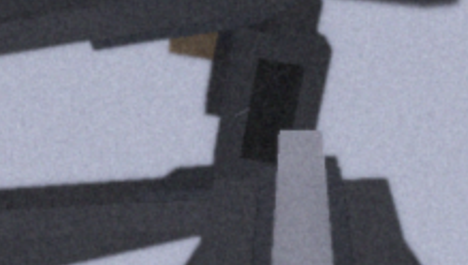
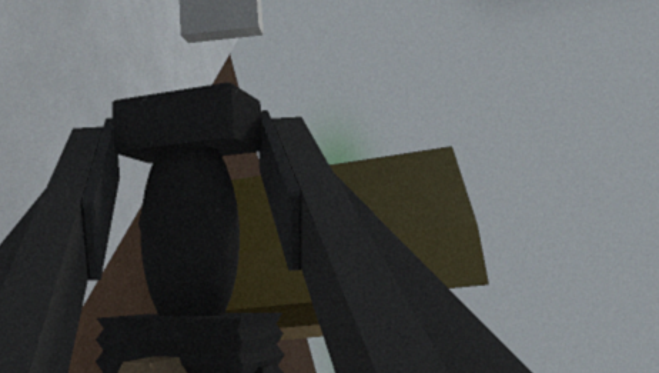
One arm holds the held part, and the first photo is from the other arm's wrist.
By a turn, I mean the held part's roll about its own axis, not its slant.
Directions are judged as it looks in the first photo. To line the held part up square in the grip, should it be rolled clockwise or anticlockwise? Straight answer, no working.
anticlockwise
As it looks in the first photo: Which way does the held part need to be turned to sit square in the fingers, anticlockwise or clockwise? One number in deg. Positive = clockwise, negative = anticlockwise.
-26
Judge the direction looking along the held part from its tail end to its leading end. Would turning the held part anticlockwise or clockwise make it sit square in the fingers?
clockwise
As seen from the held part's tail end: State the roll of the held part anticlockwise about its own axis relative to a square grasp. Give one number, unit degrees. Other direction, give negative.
26
